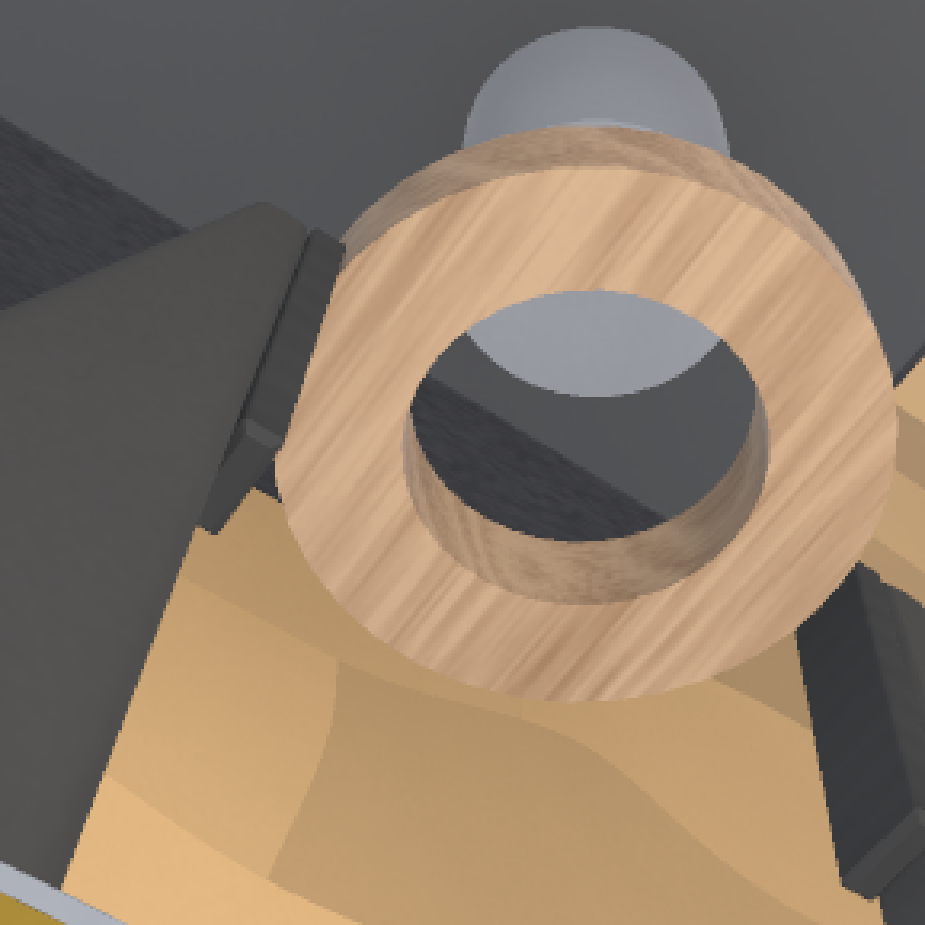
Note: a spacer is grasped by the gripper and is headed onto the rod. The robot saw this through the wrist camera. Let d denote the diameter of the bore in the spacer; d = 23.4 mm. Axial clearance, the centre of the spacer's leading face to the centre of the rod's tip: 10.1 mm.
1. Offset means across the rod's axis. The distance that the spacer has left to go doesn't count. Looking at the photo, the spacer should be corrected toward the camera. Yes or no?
Yes

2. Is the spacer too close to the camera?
No.

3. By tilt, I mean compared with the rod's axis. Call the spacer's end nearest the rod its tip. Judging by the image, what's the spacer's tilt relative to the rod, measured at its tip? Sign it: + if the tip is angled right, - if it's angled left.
-2°

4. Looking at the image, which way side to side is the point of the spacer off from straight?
Left

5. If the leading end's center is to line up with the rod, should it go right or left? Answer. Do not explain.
Right

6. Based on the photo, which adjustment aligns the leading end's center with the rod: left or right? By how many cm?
0.09 cm right
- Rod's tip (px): (596, 263)
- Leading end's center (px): (583, 397)
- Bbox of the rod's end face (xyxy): [443, 120, 749, 396]
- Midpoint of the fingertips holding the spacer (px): (581, 442)
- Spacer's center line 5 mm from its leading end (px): (585, 437)
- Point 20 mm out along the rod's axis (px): (598, 405)
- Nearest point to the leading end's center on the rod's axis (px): (597, 329)
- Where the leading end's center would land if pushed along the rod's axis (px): (583, 327)
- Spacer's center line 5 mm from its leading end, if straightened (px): (583, 436)
